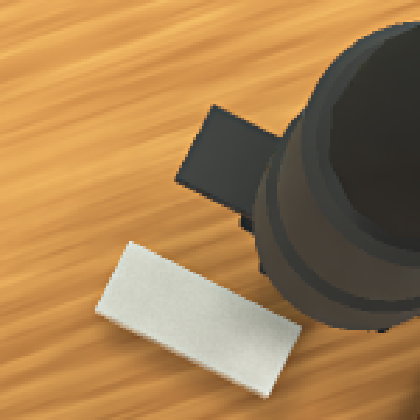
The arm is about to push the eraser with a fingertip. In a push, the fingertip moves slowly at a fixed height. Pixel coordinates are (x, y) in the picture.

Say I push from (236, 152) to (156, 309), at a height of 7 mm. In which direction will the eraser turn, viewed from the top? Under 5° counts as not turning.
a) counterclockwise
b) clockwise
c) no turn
a
